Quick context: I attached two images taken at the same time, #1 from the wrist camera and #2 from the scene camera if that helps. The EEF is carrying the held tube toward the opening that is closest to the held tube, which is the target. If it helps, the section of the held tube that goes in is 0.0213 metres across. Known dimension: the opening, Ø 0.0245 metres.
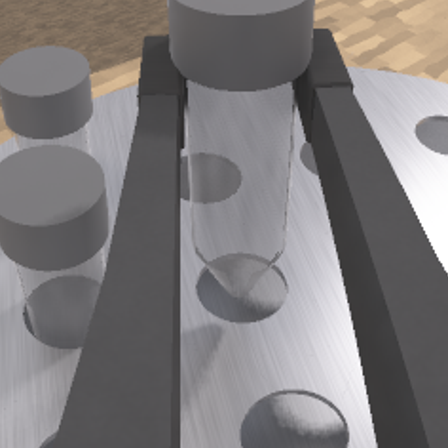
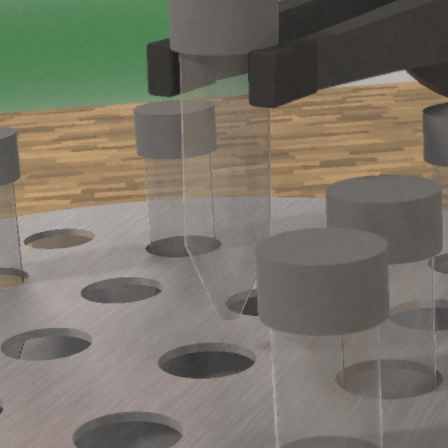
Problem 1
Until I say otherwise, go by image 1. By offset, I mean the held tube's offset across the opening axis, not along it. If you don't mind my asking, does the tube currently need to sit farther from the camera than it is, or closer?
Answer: farther
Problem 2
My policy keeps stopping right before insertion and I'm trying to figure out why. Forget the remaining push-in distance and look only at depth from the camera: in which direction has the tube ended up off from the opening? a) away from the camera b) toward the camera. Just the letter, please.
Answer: b
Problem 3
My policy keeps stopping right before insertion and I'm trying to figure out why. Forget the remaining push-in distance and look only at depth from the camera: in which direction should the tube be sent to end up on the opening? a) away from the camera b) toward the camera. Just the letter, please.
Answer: a
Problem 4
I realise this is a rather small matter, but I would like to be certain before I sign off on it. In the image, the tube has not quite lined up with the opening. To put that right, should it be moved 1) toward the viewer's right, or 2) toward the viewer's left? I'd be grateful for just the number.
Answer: 1
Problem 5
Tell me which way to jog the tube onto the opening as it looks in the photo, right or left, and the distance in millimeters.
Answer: Right, 0.9 millimeters
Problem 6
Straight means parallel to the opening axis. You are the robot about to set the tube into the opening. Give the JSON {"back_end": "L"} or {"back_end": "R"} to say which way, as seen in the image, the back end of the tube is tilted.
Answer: {"back_end": "L"}
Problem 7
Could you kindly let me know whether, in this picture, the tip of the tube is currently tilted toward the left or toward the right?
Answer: The tip is tilted toward the right.
